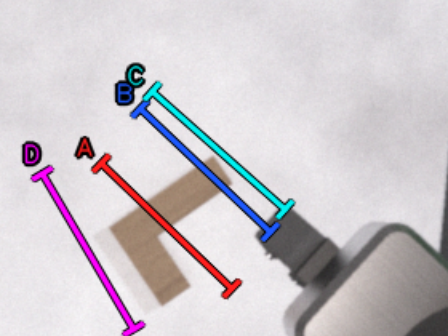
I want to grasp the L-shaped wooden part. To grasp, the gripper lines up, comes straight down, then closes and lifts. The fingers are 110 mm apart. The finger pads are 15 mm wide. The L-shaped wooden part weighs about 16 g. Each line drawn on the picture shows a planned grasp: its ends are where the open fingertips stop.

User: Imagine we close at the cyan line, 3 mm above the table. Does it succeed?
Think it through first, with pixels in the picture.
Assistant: Open fingertips: (152, 91) and (285, 209)
Way in: clear.
The fingers overlap it by 8 mm from their tips.
They only catch its edge, so the first finger pushes it aside.
Answer: No.
